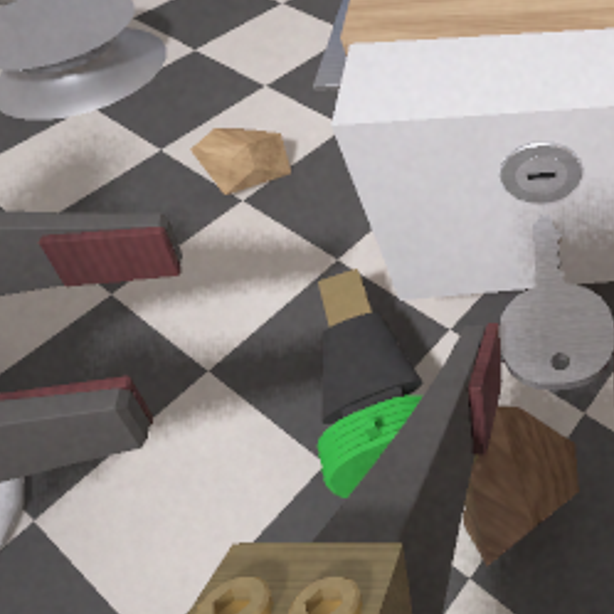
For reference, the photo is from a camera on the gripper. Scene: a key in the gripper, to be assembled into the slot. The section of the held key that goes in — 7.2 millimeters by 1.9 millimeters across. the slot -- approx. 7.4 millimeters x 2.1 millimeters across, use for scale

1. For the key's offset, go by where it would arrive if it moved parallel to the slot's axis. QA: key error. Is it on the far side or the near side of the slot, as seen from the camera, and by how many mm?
Far side, 3 mm

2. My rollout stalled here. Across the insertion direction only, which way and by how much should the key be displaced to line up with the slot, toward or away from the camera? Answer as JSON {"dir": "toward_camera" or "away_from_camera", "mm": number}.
{"dir": "toward_camera", "mm": 3}

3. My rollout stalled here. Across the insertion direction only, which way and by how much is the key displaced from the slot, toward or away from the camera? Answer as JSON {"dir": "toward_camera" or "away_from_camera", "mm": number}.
{"dir": "away_from_camera", "mm": 3}
